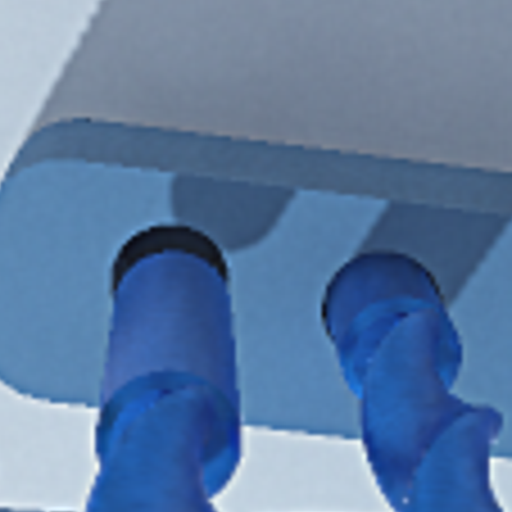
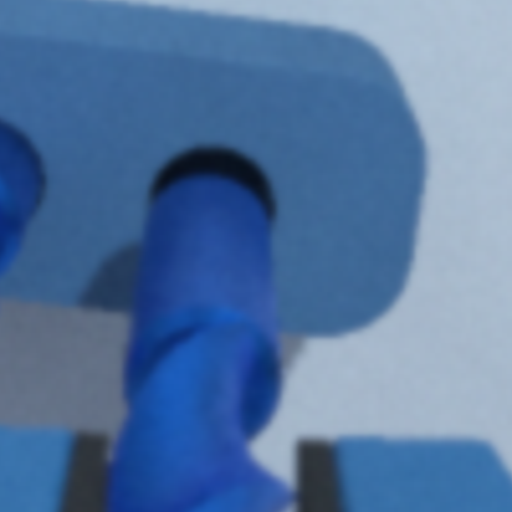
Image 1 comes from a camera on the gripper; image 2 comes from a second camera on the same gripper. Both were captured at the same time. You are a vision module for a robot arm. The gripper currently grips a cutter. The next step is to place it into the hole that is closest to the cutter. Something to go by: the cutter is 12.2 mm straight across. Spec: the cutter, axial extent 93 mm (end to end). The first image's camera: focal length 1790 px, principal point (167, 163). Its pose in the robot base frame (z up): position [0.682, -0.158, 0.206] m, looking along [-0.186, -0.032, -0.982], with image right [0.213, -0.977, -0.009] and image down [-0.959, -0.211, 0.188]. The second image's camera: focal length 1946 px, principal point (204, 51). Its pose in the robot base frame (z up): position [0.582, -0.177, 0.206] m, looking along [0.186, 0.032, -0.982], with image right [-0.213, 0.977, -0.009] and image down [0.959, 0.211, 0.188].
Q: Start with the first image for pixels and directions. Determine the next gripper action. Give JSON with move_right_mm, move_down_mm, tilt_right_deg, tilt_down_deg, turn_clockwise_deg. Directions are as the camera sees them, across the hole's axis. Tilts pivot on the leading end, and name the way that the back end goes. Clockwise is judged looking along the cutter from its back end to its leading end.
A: {"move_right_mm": -0.4, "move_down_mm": 0.0, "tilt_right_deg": 0, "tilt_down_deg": 0, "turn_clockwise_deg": 0}

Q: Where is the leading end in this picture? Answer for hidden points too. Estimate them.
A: (172, 305)

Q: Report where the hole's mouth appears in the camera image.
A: (169, 282)

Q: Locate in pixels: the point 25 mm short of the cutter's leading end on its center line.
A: (170, 381)

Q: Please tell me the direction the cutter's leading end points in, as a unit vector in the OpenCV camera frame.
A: [0.01, -0.20, 0.98]

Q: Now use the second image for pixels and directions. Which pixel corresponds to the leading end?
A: (206, 234)

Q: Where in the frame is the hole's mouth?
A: (210, 208)

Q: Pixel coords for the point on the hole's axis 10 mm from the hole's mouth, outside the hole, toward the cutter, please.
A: (210, 236)

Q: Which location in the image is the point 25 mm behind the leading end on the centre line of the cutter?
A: (204, 316)

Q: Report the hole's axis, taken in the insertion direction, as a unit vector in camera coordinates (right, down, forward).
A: [0.01, -0.19, 0.98]

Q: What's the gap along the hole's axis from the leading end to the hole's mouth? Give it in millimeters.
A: 9 mm

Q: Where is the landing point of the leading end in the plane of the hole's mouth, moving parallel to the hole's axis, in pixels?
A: (207, 208)

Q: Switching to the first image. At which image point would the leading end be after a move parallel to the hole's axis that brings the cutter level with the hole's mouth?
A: (173, 282)
